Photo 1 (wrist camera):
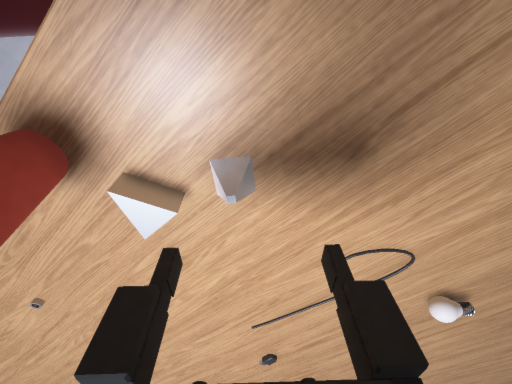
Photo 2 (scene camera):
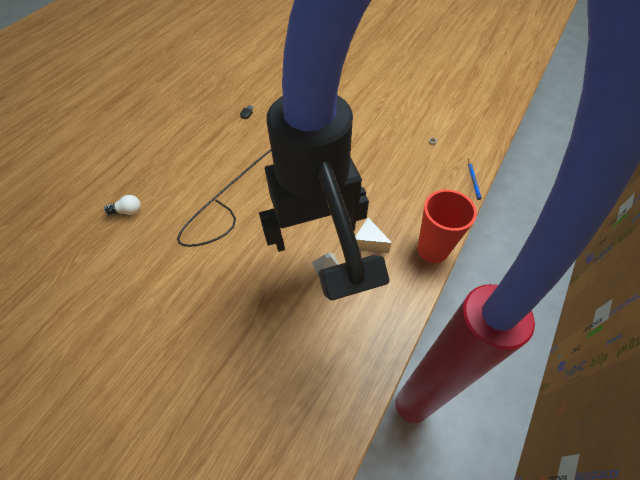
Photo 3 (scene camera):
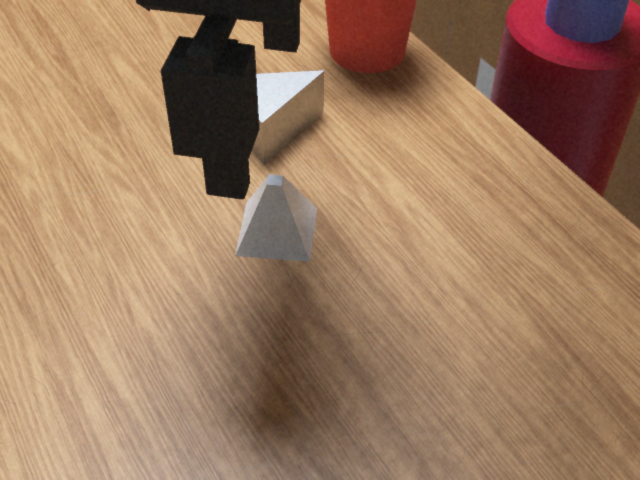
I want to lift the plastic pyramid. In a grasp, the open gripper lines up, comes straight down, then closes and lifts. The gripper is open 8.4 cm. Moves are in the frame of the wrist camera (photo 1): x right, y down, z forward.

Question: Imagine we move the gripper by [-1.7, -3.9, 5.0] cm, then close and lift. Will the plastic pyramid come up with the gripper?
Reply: Yes
